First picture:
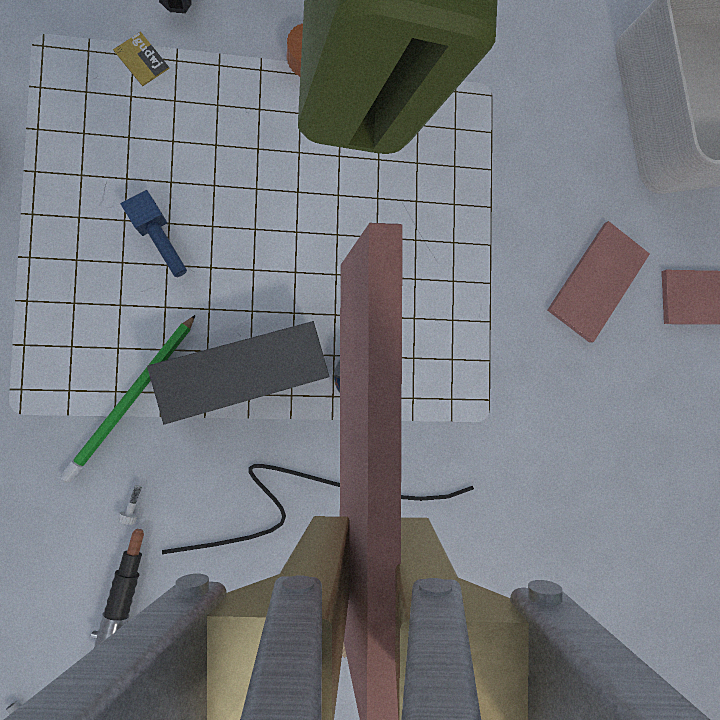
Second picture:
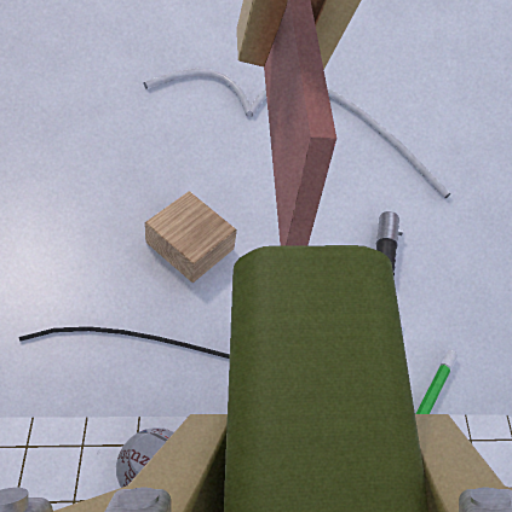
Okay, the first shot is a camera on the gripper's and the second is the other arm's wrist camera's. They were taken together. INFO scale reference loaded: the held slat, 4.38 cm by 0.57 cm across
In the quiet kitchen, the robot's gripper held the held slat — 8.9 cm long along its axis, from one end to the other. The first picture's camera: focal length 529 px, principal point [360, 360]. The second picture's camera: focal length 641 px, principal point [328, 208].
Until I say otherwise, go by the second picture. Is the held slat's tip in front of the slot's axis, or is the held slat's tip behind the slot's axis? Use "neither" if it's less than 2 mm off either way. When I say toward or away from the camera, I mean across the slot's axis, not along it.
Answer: neither
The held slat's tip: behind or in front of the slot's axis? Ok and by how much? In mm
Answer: behind, 0.2 mm
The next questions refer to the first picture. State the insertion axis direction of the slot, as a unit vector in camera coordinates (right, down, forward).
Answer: [0.05, -1.00, 0.02]
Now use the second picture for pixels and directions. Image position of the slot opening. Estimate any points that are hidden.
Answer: [295, 322]
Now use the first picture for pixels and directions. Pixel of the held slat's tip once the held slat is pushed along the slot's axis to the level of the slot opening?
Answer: [372, 101]
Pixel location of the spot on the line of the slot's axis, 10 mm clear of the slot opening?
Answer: [386, 152]
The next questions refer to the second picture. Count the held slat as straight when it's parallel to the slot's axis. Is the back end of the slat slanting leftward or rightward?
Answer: It slants leftward.
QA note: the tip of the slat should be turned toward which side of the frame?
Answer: Left
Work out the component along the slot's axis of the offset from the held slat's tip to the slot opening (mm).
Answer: 30.4 mm
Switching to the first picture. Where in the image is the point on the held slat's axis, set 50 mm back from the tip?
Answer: [364, 489]
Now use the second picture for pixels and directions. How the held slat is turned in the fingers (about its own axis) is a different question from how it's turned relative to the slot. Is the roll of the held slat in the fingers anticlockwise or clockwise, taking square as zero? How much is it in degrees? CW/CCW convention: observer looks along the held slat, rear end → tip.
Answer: clockwise, 10 degrees
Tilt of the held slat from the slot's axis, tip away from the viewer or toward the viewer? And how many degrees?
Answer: toward, 1 degree
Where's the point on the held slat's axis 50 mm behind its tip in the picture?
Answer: [289, 76]
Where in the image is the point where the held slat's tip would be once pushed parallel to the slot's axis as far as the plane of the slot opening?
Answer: [312, 321]
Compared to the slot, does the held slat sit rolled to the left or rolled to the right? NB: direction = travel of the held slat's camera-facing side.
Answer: right
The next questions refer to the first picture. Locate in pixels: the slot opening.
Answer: [388, 104]
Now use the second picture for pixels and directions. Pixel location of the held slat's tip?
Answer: [306, 207]
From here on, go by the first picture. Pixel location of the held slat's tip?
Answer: [365, 247]
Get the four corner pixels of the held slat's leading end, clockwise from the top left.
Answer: [368, 222], [402, 223], [363, 264], [340, 264]
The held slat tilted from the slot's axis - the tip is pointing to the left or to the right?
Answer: left
